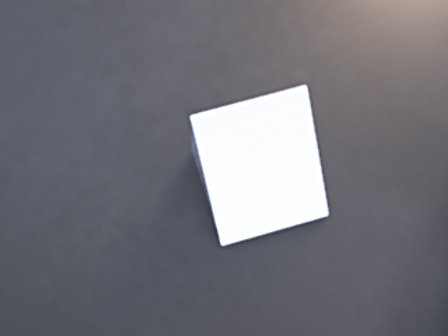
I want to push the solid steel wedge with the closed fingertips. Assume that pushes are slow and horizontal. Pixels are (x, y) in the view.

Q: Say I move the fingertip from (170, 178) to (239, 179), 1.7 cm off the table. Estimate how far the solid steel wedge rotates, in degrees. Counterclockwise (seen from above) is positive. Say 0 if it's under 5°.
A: 14
